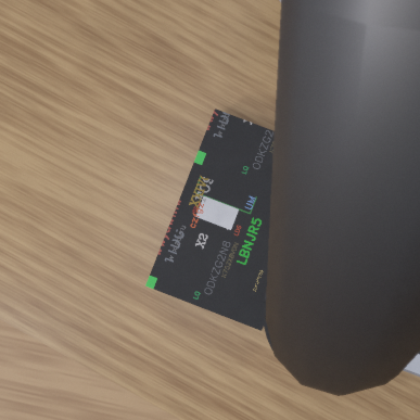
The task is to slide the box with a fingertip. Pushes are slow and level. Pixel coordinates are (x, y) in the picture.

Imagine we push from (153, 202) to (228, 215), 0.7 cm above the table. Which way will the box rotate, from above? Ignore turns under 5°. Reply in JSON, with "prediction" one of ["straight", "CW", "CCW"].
{"prediction": "straight"}
